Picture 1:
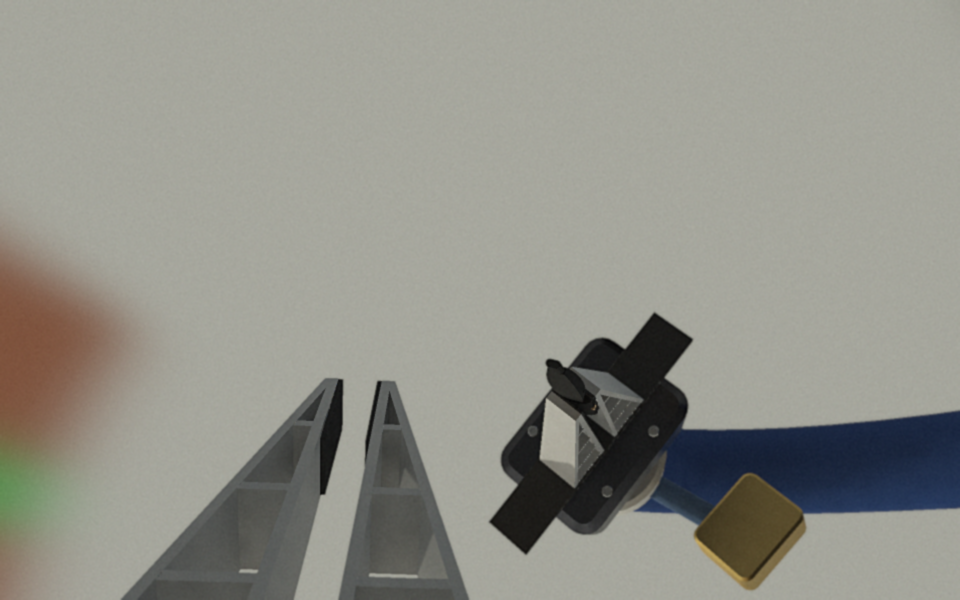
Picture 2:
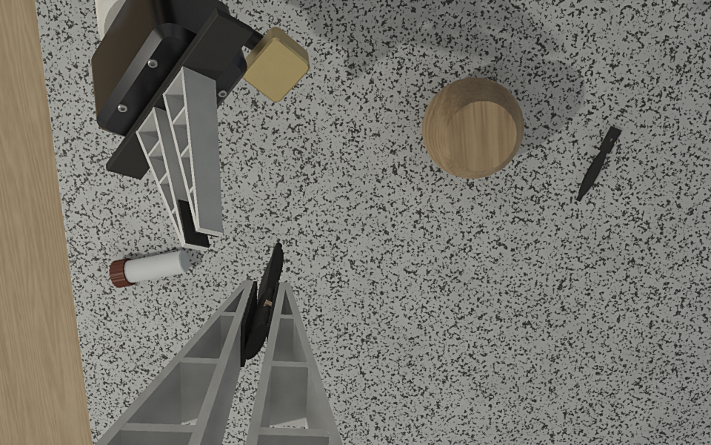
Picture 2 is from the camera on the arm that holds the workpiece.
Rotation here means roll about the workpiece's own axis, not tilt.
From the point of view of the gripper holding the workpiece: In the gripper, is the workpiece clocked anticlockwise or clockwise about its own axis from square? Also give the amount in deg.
Clockwise, 23°

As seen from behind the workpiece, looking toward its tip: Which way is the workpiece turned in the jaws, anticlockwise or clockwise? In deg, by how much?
Clockwise, 23°

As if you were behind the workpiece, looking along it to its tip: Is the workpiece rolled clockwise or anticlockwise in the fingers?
Clockwise

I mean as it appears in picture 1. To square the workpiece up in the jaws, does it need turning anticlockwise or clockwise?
Clockwise
